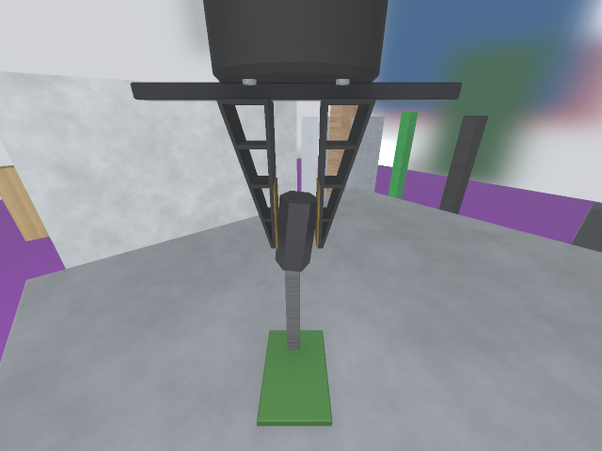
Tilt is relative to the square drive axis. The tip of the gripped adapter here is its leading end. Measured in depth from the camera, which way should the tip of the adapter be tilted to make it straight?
Toward the camera

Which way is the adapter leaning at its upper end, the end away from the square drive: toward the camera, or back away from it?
Toward the camera

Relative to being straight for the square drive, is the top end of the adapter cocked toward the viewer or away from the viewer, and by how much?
Toward the viewer, 3°

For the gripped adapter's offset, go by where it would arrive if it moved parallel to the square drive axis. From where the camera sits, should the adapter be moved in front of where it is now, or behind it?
behind

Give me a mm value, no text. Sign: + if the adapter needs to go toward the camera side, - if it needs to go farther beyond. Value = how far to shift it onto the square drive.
-7

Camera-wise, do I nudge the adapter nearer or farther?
farther

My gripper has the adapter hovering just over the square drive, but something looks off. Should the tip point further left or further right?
Further right.

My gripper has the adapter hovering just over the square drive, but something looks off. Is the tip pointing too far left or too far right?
Too far left.
